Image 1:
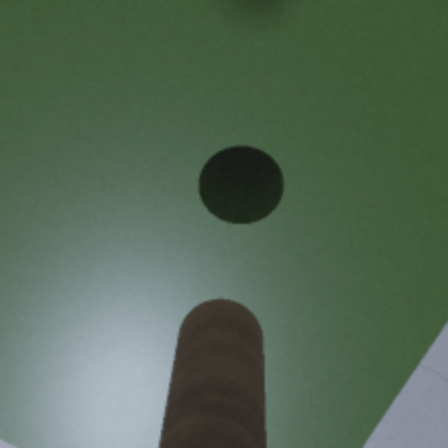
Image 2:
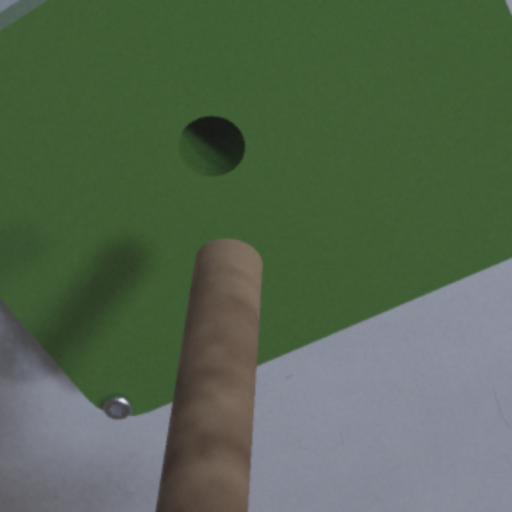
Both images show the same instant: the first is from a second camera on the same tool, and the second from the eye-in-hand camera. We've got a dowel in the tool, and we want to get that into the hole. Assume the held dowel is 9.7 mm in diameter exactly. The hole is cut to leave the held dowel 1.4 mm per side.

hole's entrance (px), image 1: x=241, y=185
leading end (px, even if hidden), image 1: x=221, y=336
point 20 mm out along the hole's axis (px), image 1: x=243, y=256
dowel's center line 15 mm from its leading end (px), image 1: x=216, y=396
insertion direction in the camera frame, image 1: [0.00, -0.25, 0.97]
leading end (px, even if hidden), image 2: x=229, y=256
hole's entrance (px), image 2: x=211, y=146
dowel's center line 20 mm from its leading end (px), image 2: x=216, y=371
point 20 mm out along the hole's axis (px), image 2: x=209, y=200
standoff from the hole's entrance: 35 mm
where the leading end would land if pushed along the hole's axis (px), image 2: x=228, y=149
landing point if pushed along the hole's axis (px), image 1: x=221, y=192
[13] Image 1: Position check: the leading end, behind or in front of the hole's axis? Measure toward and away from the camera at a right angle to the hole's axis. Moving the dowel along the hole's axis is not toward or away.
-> behind
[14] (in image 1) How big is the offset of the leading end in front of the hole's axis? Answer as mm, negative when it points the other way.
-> -1
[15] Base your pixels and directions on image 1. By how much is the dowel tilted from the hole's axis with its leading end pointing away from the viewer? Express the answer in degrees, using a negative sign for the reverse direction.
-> 12
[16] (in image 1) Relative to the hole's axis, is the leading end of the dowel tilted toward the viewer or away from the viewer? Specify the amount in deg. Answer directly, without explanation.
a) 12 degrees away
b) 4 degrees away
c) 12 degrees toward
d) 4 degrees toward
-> a
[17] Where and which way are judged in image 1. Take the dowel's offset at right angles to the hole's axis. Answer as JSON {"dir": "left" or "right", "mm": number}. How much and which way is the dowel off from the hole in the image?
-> {"dir": "left", "mm": 3}
